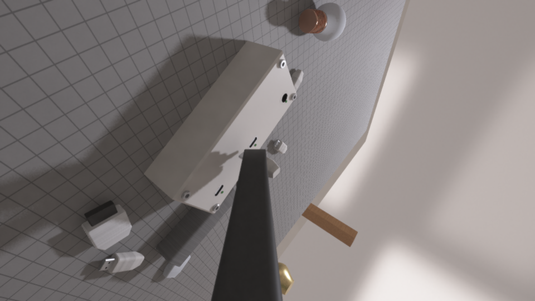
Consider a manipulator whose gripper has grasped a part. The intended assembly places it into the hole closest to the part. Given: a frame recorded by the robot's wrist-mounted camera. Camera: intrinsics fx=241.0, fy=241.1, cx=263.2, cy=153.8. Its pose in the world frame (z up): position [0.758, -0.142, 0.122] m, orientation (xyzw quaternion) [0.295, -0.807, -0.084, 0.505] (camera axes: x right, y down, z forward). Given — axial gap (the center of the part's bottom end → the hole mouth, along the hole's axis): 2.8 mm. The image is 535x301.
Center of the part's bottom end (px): [242, 153]
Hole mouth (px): [253, 142]
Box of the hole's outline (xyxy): [249, 137, 256, 147]
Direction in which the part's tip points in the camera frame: [-0.78, -0.42, 0.47]
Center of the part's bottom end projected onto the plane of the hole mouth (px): [239, 151]
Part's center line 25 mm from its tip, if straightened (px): [271, 171]
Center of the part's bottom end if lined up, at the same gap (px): [256, 144]
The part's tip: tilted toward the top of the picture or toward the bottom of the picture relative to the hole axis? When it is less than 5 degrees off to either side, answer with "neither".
neither
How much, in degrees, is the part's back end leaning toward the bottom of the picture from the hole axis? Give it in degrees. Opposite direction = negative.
-1
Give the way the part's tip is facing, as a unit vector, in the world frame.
[0.00, 0.02, -1.00]
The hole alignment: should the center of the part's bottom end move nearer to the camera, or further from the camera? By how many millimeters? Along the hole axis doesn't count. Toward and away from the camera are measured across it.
Further, 8.9 mm
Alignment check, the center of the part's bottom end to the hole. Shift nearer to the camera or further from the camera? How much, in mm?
Further, 8.9 mm
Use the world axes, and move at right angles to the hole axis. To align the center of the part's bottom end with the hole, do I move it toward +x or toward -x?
-x
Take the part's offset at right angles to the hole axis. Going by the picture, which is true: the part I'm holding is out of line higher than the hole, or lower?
lower
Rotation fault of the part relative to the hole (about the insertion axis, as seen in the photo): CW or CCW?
CW
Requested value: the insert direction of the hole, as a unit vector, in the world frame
[0.00, 0.00, -1.00]
